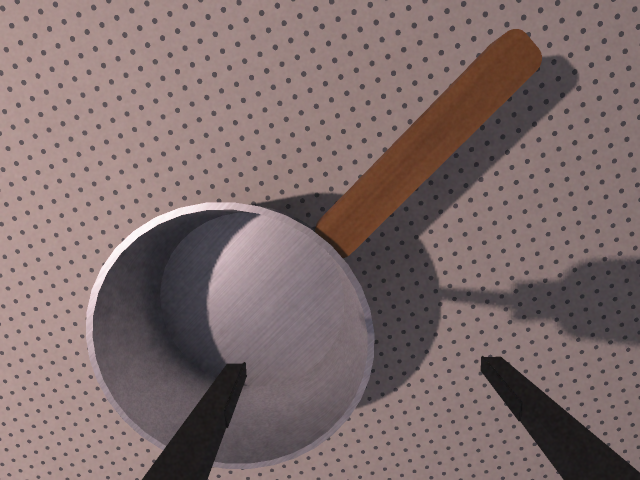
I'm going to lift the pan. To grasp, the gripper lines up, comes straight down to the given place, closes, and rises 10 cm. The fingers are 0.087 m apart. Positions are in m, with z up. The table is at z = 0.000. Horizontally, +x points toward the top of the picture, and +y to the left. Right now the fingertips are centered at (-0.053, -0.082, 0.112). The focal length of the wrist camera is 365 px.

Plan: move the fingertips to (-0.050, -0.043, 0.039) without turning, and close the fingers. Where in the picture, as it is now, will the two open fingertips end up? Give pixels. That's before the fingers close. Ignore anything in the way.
(204, 293) and (357, 288)

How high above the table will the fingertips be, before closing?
0.039 m

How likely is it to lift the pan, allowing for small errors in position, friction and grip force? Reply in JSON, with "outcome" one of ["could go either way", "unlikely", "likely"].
{"outcome": "unlikely"}

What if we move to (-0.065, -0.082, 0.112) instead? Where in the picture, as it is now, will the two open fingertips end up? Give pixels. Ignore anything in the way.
(247, 396) and (477, 391)

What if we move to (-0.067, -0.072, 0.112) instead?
(221, 401) and (450, 395)

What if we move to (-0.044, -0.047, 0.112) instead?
(149, 345) and (385, 339)
